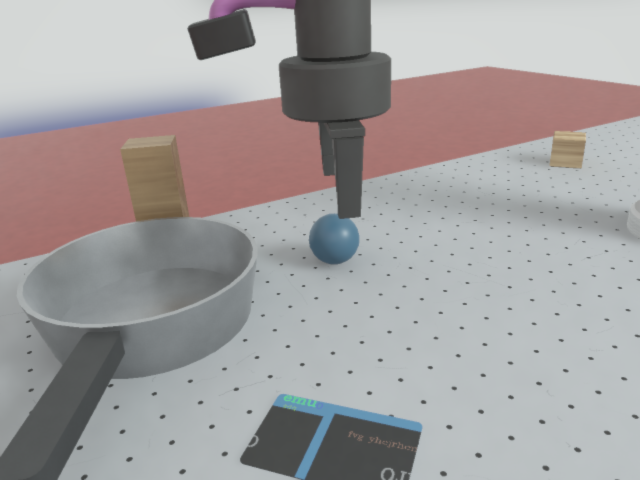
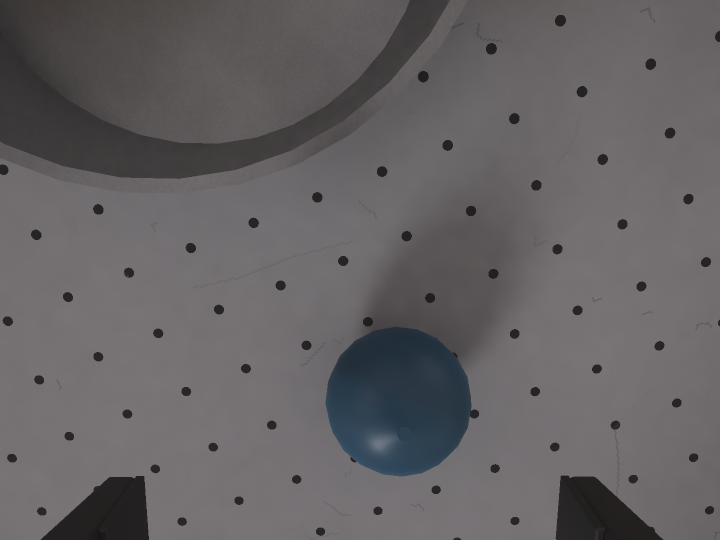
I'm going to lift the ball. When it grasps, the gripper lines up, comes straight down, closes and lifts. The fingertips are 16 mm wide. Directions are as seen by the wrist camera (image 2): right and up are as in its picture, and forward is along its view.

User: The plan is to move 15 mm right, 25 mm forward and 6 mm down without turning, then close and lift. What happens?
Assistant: The fingers miss it, and close on air.
